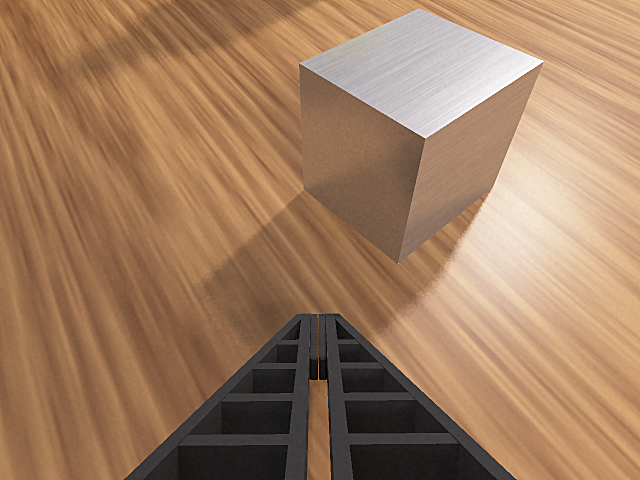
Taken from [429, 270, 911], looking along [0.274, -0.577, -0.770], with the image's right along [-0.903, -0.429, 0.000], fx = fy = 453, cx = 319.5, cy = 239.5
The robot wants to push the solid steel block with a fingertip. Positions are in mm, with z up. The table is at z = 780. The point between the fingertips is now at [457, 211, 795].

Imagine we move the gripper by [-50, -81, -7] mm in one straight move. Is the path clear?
Yes

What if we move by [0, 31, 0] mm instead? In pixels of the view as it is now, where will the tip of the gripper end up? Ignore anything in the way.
[264, 422]

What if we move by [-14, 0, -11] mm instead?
[358, 358]

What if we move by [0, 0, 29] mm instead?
[317, 264]

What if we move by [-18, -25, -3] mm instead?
[403, 284]
